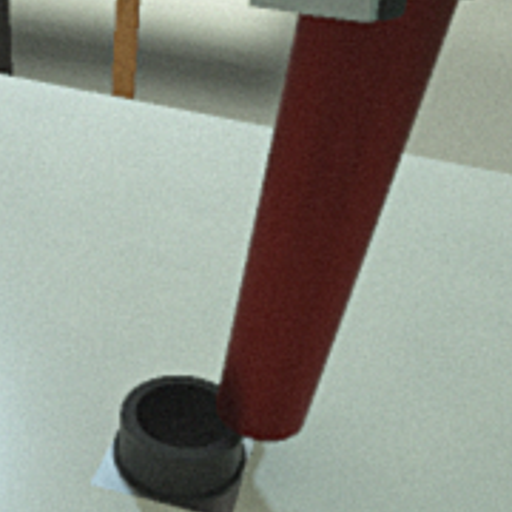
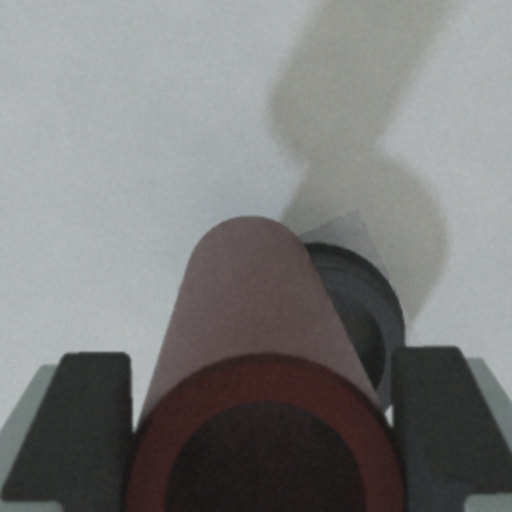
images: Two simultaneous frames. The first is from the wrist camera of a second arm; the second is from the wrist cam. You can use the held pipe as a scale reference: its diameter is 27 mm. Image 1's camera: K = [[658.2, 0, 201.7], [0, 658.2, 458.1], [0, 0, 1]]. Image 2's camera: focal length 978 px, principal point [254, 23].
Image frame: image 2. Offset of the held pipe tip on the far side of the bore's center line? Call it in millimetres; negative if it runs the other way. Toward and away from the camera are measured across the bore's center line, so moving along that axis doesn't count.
-18.2

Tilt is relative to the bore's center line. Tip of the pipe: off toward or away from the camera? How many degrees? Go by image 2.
Away, 3°

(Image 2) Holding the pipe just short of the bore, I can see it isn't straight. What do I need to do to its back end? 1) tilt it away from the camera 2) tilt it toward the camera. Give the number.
1

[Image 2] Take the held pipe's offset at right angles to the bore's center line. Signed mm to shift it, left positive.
-12.7 mm

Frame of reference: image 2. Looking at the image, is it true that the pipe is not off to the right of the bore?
Yes
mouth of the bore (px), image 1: [184, 414]
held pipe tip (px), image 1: [260, 408]
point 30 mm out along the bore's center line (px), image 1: [194, 328]
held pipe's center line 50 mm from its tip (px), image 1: [304, 257]
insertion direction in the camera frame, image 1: [-0.11, 0.70, 0.71]
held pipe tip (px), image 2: [249, 280]
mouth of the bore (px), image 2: [318, 355]
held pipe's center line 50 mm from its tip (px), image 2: [253, 337]
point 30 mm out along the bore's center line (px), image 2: [329, 407]
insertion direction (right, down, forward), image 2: [0.00, 0.02, 1.00]
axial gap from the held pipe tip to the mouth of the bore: 4.2 mm
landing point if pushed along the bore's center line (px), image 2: [250, 276]
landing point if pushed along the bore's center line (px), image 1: [258, 419]
